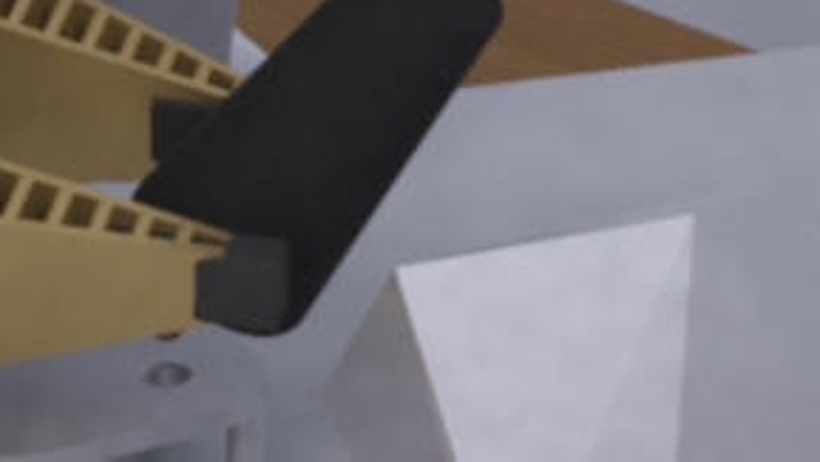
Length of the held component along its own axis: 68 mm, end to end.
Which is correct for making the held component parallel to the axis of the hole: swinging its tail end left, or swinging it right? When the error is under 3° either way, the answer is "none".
left
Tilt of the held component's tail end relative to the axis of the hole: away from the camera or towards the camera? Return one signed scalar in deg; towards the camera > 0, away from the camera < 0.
19
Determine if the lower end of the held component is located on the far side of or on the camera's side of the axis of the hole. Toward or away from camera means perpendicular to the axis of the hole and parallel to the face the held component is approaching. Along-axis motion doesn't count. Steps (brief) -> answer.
Tip at (160, 325), hole at (166, 374)
Gap along the axis ≈ 11.8 mm
Pushed straight in, it lands at (162, 406)
Its miss has a component of 32.2 px towards the camera
Scale that way ≈ 3.33 px/mm
Offset = 32.2 / 3.33 = 9.7 mm
Final answer: camera's side
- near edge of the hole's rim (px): (166, 385)
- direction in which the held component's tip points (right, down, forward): [-0.54, 0.71, 0.45]
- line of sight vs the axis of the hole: 64°
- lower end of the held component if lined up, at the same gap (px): (164, 294)
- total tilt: 37°
